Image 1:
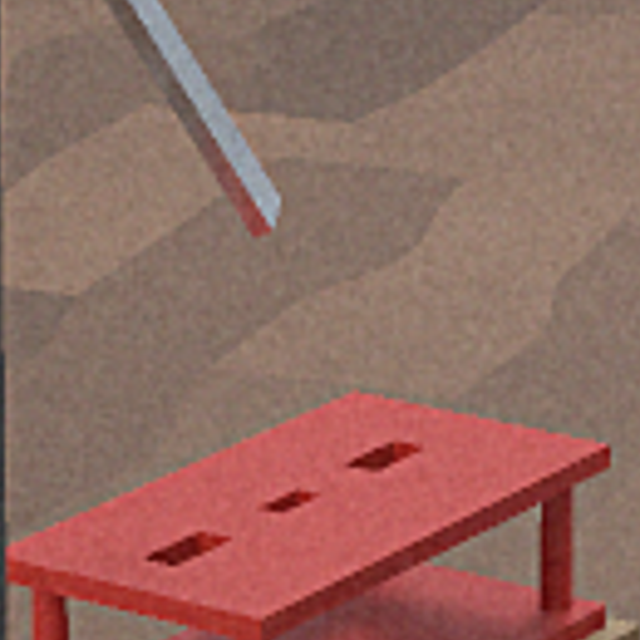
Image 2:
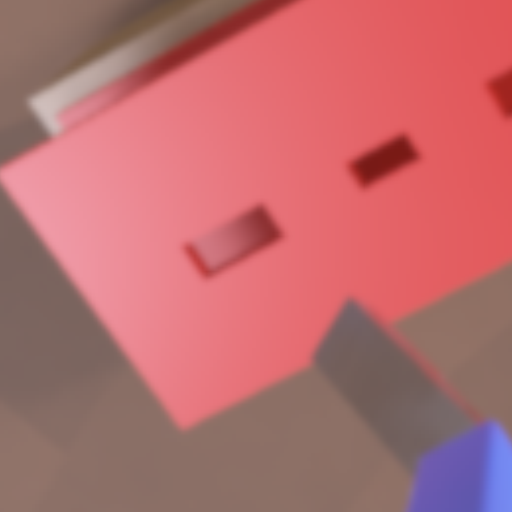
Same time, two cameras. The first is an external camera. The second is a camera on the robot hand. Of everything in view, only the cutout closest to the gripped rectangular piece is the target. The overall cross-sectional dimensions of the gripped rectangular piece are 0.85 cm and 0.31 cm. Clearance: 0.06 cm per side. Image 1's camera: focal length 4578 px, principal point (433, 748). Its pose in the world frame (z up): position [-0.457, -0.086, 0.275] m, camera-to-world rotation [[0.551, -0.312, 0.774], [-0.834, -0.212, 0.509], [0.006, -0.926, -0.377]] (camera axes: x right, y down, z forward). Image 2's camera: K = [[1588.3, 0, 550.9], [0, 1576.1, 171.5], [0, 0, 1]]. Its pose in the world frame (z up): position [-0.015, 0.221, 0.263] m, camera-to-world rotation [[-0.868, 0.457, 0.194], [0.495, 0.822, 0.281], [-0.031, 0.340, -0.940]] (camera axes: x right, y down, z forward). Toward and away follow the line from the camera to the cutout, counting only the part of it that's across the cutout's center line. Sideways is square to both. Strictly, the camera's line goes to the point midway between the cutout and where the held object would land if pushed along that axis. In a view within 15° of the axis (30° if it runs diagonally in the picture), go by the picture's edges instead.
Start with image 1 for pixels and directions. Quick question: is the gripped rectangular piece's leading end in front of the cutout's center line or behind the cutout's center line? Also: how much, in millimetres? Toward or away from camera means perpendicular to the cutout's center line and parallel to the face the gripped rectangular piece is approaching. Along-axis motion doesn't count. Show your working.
Image 1: tip at (267, 219), cutout at (289, 501)
Image 2: tip at (339, 330), cutout at (382, 161)
Let g be the gap along the axis, d the offset away from image 1's camera, and s the offset to the right in image 1
s ≈ -2.8 mm
In image 1 it looks 39.4 mm out along the axis: 0.95 g + 0.33 d = 39.4
In image 2 it looks 19.7 mm out along the axis: 0.36 g + 0.93 d - 0.05 s = 19.7
Solving: g = 39.5 mm, d = 5.8 mm
Answer: 5.8 mm behind

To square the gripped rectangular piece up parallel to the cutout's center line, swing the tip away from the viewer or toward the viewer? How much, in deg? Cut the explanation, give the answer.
12° toward

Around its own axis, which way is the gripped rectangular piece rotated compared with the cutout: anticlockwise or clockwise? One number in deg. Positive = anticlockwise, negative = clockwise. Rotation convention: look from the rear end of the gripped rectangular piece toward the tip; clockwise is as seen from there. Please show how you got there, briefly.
Across its tip, its midline runs from (258, 223) to (277, 215)
Matched to the cutout, that would run from (259, 220) to (275, 217)
So it's rolled about 24° anticlockwise
Answer: 24
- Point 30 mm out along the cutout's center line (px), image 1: (288, 297)
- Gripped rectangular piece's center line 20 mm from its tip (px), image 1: (197, 105)
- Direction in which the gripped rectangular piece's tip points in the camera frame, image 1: [0.47, 0.72, 0.51]
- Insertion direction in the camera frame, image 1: [-0.01, 0.93, 0.38]
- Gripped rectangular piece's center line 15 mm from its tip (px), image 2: (393, 388)
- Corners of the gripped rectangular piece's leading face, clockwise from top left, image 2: (348, 294), (369, 304), (330, 367), (309, 357)
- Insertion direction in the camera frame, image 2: [0.03, -0.34, 0.94]
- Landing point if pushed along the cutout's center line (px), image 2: (384, 205)
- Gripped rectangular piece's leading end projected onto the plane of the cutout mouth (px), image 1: (269, 488)

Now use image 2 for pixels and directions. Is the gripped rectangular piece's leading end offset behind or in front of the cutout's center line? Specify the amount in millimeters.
5.9 mm behind

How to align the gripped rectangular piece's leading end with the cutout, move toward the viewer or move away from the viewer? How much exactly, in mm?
5.9 mm toward
